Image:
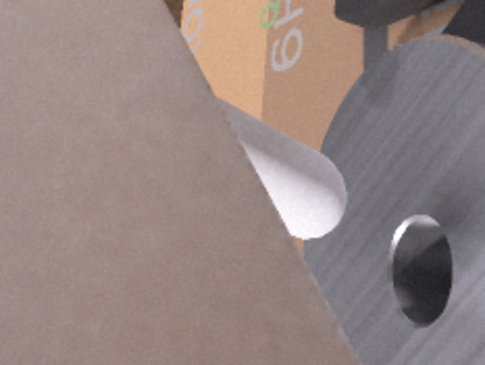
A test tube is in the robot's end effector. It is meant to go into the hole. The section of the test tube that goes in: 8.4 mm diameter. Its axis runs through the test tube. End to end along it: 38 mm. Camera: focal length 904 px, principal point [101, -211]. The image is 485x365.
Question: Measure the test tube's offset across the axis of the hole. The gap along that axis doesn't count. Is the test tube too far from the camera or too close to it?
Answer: Too far from the camera, by 5.4 mm.

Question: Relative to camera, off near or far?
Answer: Far

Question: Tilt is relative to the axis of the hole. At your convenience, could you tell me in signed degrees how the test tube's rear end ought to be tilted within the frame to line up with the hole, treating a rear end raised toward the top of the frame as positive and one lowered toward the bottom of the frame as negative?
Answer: -10°

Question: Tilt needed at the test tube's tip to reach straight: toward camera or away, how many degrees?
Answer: Toward, 6°

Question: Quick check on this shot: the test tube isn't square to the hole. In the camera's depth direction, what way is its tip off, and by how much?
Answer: Away from the camera, 6°

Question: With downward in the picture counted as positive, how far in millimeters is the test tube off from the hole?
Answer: -3.4 mm
